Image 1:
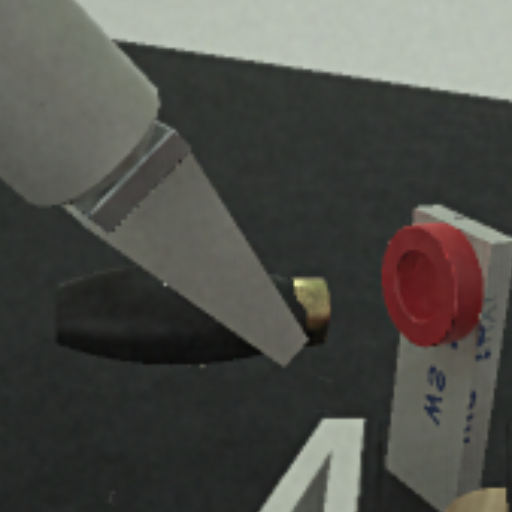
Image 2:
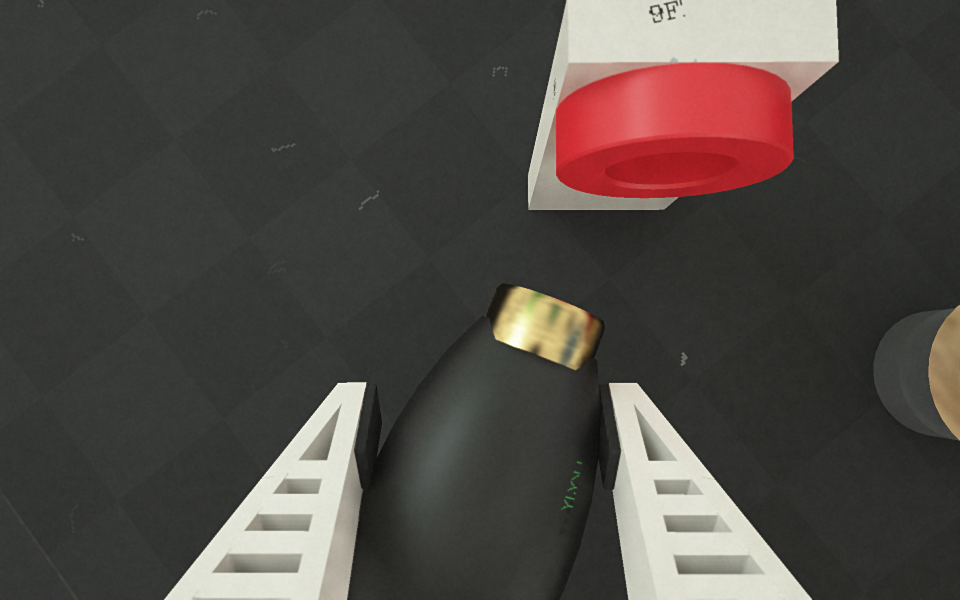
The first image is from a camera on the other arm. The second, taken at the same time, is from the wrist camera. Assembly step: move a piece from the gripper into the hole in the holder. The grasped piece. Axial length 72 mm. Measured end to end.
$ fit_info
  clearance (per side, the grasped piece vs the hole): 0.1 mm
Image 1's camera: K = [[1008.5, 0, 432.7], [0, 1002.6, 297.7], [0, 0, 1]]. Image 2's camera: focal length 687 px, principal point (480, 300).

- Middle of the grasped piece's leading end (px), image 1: (323, 311)
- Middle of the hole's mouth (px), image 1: (416, 286)
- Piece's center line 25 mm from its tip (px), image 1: (234, 312)
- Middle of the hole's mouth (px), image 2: (669, 172)
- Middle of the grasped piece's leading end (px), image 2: (552, 303)
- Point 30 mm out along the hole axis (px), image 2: (673, 367)
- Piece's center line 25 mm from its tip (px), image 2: (498, 443)
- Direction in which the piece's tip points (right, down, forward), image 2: [0.36, -0.93, 0.07]
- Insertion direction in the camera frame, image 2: [0.00, -1.00, 0.09]
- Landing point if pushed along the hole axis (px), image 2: (551, 190)
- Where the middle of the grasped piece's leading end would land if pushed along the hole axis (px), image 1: (378, 302)
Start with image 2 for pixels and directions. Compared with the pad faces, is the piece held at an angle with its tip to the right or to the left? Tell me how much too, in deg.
21° right
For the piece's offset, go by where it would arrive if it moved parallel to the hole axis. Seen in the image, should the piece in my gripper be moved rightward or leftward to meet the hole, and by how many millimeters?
Rightward, 18.9 mm
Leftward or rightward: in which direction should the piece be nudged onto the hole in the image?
Rightward
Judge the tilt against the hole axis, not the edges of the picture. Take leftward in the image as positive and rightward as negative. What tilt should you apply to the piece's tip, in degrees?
21°
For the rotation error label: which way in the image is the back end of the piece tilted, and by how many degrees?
Left, 21°
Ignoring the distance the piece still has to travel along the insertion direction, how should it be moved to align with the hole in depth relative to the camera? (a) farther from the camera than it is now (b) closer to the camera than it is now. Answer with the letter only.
b
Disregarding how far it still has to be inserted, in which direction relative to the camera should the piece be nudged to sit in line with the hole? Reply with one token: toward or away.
toward
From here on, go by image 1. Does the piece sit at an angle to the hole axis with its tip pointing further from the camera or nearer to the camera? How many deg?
19° nearer
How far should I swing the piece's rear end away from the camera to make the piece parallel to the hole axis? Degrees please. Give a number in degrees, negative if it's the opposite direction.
-19
